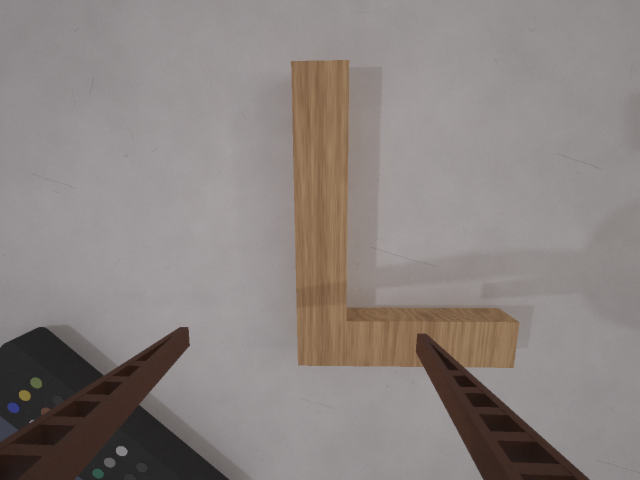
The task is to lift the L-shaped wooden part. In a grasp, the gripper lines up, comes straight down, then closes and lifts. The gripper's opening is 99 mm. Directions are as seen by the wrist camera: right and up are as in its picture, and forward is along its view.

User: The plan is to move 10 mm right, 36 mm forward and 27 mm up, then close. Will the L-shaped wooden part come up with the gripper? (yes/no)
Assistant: yes
